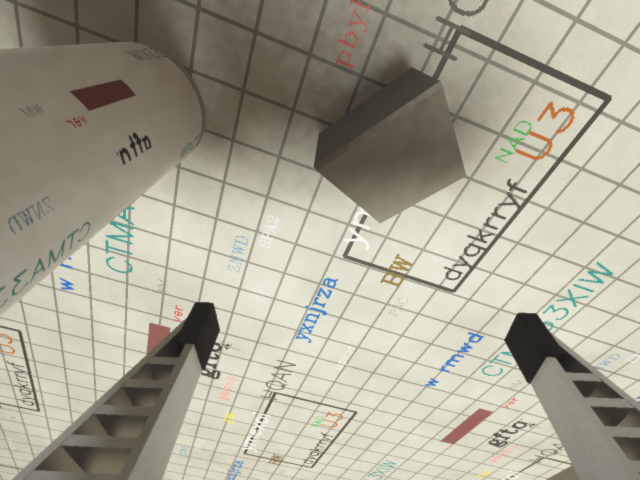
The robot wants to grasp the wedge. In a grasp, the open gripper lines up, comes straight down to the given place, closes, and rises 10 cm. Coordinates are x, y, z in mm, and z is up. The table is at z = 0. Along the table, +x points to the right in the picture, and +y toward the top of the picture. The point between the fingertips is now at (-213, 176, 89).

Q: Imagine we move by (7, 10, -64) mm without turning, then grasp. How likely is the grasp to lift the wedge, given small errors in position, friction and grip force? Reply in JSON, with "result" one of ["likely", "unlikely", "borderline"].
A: {"result": "unlikely"}

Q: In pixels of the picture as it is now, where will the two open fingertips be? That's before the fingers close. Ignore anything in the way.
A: (270, 197) and (468, 202)

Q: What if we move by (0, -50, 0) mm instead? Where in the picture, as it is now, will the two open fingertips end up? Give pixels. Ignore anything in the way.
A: (239, 404) and (468, 414)

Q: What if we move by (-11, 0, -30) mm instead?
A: (214, 259) and (446, 266)

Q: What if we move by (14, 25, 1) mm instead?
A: (251, 254) and (595, 263)

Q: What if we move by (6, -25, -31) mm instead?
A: (262, 302) and (471, 309)

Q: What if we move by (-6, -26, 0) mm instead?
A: (214, 367) and (468, 377)

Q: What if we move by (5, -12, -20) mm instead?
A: (251, 298) and (488, 306)

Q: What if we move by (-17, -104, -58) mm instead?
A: (247, 362) and (388, 367)
